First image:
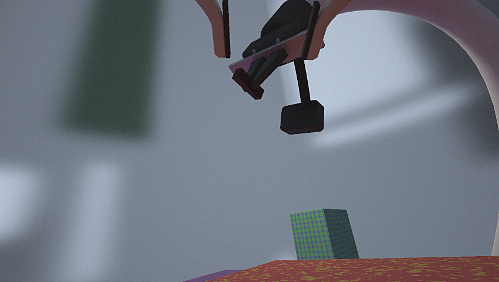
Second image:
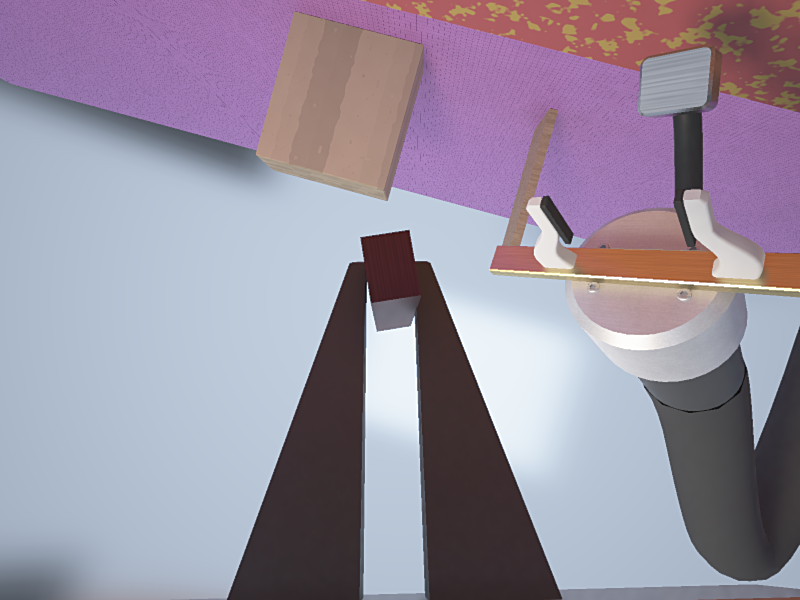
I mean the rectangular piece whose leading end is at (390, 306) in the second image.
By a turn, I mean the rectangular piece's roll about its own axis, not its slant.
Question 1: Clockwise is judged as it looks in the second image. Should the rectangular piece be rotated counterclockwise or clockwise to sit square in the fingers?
Clockwise

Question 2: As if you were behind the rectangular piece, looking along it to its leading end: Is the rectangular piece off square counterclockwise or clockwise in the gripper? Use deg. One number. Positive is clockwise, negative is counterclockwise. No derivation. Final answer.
-9

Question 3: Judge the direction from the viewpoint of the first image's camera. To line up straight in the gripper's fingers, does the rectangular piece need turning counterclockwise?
Yes

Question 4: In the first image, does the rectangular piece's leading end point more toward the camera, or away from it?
Toward
